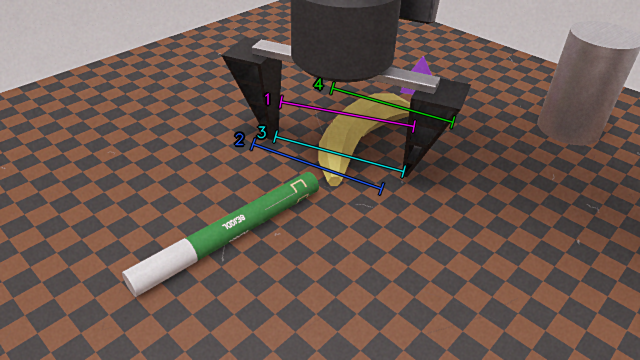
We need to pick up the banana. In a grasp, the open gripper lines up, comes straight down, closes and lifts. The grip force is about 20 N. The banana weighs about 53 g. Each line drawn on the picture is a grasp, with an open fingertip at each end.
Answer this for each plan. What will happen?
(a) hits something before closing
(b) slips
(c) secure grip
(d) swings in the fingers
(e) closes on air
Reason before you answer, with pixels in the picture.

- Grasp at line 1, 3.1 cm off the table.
Open fingertips: [280, 101] and [413, 126]
Way in: clear.
Between the pads: nothing. They close 0.6 cm short of it.
Answer: e
